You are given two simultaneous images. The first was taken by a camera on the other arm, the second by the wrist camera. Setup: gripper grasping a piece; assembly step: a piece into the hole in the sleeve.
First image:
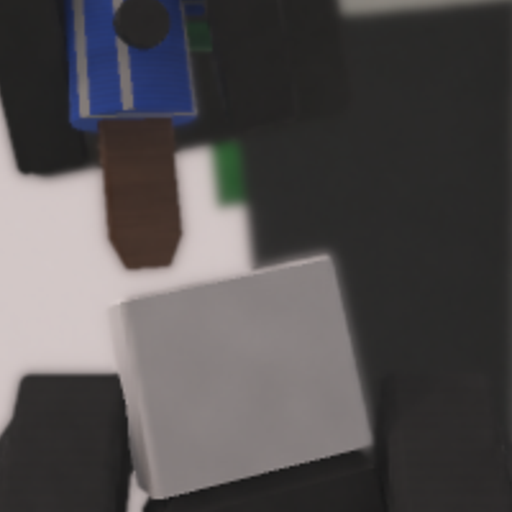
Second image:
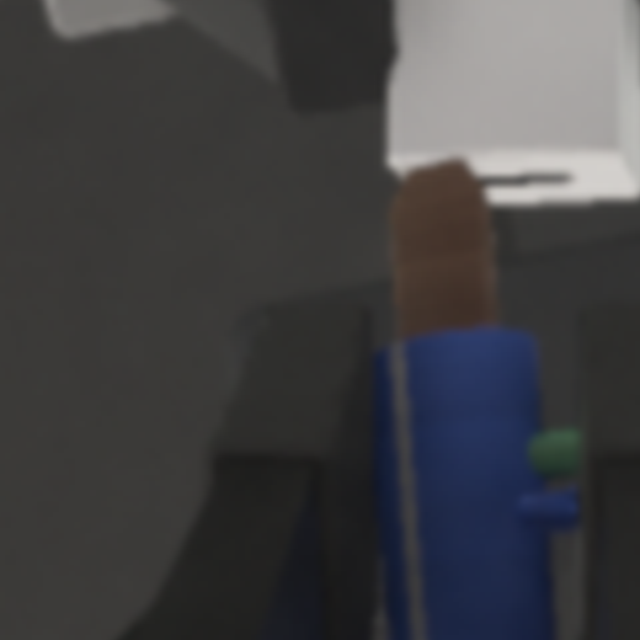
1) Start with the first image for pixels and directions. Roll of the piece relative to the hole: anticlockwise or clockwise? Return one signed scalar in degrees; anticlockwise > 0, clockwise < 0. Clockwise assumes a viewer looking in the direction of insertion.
11
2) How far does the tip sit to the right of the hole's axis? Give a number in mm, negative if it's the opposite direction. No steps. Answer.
-5.2
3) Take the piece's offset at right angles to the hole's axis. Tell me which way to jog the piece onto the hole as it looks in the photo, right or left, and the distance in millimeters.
Right, 5.2 millimeters
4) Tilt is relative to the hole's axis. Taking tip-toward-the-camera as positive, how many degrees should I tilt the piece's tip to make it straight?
-5 degrees
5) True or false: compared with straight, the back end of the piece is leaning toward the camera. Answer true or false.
false
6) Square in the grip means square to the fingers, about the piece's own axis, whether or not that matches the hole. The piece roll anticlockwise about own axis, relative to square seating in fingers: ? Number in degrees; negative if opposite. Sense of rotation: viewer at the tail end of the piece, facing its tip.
22
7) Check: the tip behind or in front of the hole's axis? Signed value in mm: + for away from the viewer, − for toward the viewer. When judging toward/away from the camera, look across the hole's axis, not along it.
10.2
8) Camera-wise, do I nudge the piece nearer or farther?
nearer
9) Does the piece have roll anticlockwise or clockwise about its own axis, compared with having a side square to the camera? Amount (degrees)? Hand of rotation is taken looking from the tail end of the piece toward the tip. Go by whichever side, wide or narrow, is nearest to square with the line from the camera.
anticlockwise, 19°
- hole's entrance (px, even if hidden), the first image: (214, 278)
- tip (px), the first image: (148, 269)
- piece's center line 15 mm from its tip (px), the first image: (133, 101)
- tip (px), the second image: (436, 164)
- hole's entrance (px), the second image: (519, 180)
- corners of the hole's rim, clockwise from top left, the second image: (467, 179), (566, 173), (571, 181), (472, 186)
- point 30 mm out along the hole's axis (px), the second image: (515, 600)
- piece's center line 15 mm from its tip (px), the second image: (452, 380)
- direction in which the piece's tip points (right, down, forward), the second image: [-0.08, -0.95, 0.30]
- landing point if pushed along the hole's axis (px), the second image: (436, 133)
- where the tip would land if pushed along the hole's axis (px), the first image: (153, 295)
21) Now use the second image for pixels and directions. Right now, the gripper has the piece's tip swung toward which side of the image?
Left
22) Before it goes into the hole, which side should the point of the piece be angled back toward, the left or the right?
It should be angled back toward the right.
